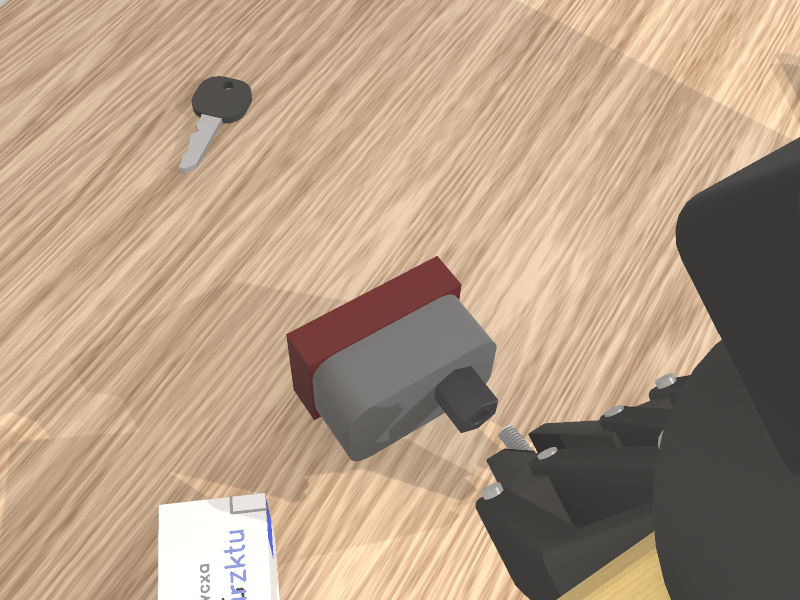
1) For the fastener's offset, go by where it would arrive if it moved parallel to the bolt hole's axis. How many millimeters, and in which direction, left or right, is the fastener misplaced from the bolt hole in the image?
3.0 mm, right

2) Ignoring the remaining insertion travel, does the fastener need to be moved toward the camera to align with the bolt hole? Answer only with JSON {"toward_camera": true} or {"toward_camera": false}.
{"toward_camera": true}

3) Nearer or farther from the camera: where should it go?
nearer

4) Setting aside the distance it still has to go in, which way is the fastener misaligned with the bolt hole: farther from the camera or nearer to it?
Farther
